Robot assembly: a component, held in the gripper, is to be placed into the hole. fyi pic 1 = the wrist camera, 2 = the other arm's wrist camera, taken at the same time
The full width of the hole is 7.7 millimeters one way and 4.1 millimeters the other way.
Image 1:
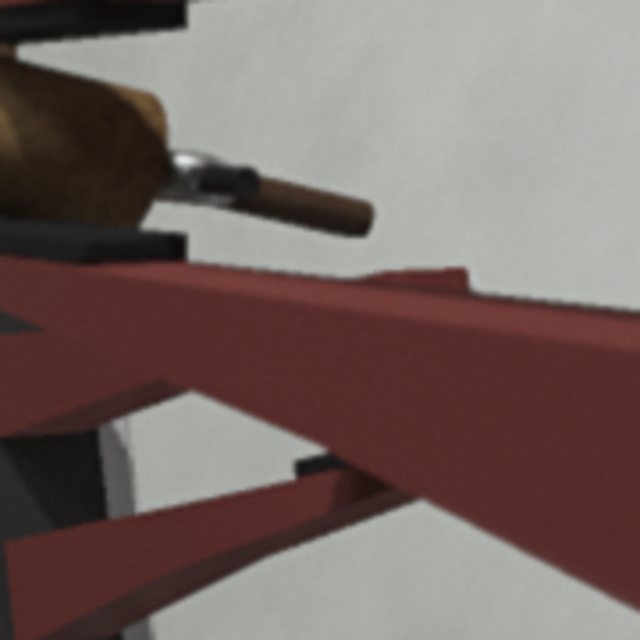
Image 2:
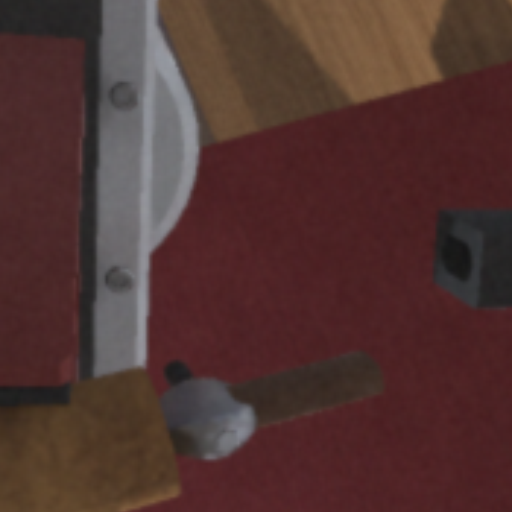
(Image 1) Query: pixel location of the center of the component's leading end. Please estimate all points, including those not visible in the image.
(355, 219)
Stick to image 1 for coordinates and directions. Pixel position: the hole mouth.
(306, 380)
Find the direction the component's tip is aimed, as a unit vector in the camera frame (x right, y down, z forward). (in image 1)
[0.91, 0.21, 0.35]
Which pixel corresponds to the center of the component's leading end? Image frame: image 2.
(373, 370)
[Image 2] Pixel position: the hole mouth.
(456, 258)
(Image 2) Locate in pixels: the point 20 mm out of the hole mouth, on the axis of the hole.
(265, 261)
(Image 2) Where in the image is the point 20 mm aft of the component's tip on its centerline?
(197, 419)
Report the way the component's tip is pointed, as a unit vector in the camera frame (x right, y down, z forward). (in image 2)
[0.87, -0.24, 0.43]
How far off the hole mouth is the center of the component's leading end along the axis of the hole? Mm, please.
2.1 mm
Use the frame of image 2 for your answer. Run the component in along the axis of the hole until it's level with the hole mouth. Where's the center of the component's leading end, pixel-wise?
(390, 369)
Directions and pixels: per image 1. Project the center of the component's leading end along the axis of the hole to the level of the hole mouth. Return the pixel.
(375, 218)
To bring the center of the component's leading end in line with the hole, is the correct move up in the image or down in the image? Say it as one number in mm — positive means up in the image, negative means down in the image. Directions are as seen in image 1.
-15.9
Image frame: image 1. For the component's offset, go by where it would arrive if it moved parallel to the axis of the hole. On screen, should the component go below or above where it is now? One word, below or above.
below
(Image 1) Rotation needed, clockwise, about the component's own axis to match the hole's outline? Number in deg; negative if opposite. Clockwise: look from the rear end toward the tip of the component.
-2.3
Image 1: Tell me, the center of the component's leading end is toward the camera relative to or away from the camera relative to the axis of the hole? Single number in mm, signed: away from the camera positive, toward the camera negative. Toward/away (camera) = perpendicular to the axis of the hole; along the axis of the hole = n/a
-16.6
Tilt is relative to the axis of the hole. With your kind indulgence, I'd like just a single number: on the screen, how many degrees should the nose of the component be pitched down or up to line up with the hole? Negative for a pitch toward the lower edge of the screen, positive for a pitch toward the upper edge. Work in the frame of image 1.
+12.9°
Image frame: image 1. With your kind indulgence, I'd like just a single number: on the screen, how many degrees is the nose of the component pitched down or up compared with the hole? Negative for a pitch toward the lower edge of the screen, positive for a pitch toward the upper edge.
-12.9°
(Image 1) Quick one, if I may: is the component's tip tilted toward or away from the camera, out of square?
Away
